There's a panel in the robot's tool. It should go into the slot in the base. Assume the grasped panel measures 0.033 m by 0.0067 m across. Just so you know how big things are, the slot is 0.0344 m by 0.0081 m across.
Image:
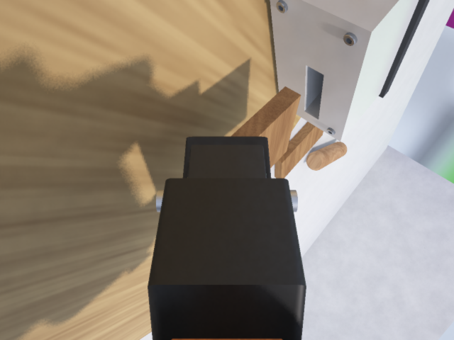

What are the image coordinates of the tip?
[286, 121]
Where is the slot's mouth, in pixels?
[312, 95]
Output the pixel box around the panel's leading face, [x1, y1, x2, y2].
[274, 85, 301, 151]
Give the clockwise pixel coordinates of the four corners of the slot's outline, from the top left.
[305, 65], [323, 74], [318, 119], [304, 111]
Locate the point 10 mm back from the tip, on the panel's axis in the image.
[271, 136]
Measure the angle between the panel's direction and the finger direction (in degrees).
40.6°
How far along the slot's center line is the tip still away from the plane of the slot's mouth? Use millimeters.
20 mm
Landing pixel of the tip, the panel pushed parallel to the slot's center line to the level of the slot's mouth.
[316, 86]
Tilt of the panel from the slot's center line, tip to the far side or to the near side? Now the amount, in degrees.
Far side, 16.9°
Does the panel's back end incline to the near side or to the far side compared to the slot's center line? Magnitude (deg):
Near side, 16.9°
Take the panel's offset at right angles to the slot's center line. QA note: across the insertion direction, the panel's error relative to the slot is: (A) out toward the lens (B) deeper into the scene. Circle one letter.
A
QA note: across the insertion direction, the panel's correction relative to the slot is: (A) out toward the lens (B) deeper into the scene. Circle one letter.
B
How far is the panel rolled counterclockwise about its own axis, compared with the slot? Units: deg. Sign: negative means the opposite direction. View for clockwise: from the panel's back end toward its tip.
-0.5
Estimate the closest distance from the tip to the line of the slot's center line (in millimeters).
8 mm
